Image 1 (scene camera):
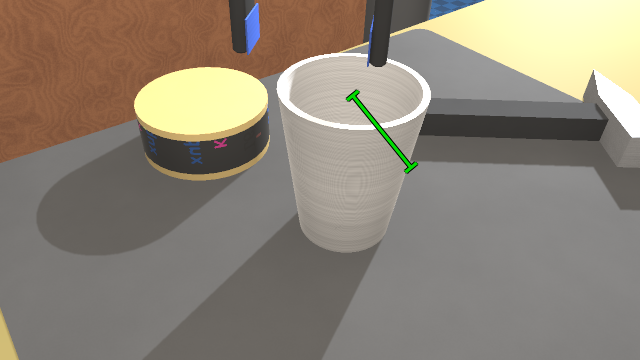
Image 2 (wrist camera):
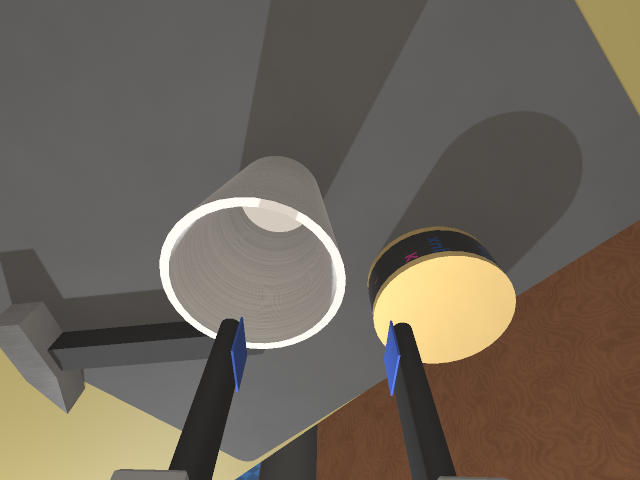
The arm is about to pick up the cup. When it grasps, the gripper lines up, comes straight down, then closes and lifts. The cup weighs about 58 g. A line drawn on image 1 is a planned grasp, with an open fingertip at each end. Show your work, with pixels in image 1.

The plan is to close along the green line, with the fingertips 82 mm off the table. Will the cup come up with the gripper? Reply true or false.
Open fingertips: [352, 95] and [411, 167]
Way in: clear.
The fingers overlap it by 5 mm from their tips.
Width at the pads: 6 mm
Once gripped, the pads press on it about 10° from head-on.
Weight: about 58 g
Center of mass: [347, 163], 34 mm horizontally from the middle of where it's gripped
The pads can hold that.
Answer: true
